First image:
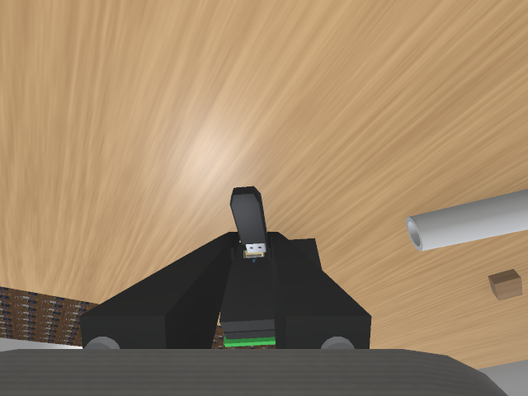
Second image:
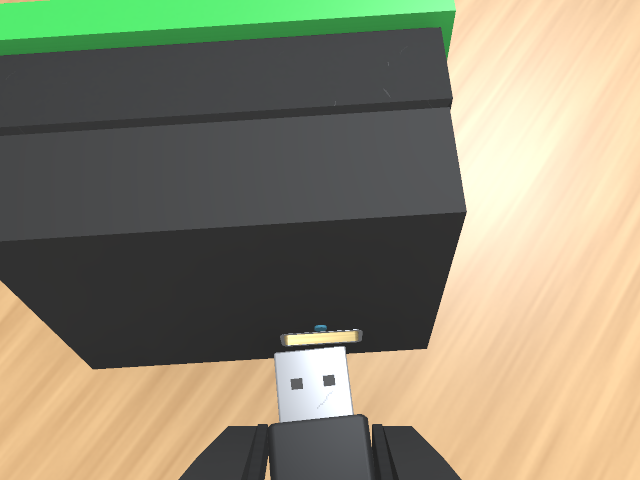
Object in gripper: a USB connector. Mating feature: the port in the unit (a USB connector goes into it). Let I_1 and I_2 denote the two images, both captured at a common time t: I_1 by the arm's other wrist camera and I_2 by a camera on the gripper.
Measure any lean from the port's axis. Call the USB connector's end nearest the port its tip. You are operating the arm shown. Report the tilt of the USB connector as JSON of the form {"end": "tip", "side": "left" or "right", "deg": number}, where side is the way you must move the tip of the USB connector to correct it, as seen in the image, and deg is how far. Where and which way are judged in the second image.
{"end": "tip", "side": "right", "deg": 3}

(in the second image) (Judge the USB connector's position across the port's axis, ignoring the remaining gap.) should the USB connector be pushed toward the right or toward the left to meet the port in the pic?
toward the right

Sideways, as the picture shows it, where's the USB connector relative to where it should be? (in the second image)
Too far left

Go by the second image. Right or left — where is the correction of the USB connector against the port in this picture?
Right

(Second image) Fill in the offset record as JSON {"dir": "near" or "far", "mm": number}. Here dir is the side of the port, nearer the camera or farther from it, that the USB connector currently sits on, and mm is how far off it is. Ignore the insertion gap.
{"dir": "far", "mm": 1.4}

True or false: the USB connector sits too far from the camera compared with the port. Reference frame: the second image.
True
